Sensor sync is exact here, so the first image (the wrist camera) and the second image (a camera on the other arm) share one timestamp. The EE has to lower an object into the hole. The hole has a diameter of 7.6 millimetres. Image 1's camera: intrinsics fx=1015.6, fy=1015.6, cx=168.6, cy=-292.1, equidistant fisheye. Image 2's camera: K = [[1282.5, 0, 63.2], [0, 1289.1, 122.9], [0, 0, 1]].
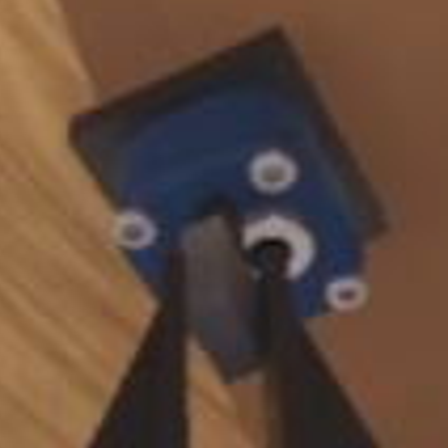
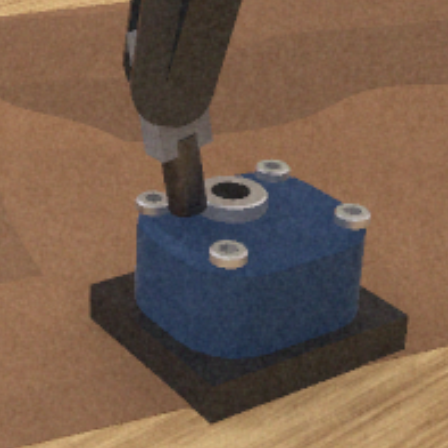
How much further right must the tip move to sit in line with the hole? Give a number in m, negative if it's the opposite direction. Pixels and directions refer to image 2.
0.0077
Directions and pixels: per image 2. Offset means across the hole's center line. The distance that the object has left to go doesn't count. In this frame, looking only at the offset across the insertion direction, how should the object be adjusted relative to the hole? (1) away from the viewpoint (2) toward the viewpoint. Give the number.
1
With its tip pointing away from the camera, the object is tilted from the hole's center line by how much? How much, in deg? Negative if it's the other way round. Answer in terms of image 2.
3
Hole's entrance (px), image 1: [269, 254]
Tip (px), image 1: [217, 212]
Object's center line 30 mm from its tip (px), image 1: [224, 319]
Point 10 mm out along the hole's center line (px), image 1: [276, 295]
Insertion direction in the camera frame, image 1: [-0.01, -0.15, 0.99]
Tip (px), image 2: [188, 207]
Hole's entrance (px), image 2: [230, 190]
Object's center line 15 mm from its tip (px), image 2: [177, 134]
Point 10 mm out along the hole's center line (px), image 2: [233, 142]
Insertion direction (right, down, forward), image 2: [0.00, 0.92, 0.39]
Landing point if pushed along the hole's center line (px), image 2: [188, 211]
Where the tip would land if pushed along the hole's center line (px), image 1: [216, 209]
